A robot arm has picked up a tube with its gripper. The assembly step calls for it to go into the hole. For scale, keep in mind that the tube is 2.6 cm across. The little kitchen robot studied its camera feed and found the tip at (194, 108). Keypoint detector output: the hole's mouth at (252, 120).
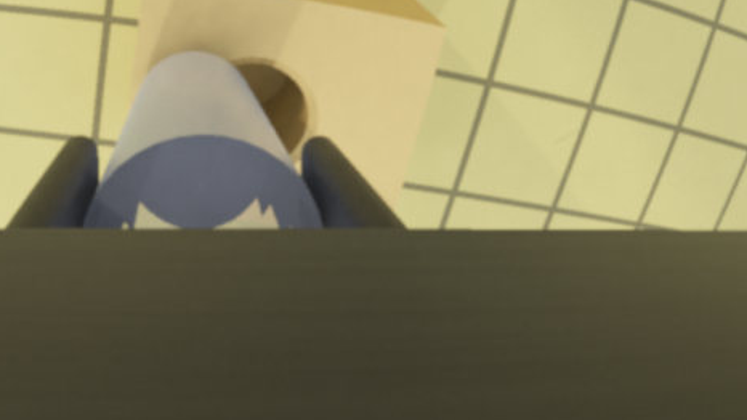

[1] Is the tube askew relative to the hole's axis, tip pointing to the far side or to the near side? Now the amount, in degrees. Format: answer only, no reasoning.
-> Far side, 11.8°
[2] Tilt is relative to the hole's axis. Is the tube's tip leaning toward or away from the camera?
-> It's leaning away from the camera.
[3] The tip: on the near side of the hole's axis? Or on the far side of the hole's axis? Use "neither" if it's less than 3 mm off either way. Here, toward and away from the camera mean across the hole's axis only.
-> Near side
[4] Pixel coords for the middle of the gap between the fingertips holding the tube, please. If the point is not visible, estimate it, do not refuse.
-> (199, 215)
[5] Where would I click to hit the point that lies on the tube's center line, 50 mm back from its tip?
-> (197, 160)
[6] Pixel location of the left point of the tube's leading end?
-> (142, 113)
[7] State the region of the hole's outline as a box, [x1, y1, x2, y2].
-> [193, 65, 309, 172]
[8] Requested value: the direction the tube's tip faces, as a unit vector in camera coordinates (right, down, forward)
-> [0.00, -0.33, 0.94]
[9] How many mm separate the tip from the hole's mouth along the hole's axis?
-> 2.6 mm
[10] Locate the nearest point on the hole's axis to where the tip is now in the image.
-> (252, 125)
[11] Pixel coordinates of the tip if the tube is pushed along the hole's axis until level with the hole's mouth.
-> (194, 104)
